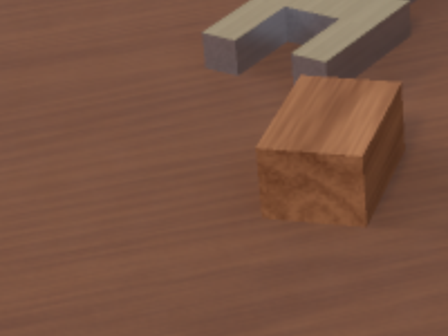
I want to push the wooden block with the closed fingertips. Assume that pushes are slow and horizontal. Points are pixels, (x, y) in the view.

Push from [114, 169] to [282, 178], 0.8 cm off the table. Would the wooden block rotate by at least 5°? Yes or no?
Yes
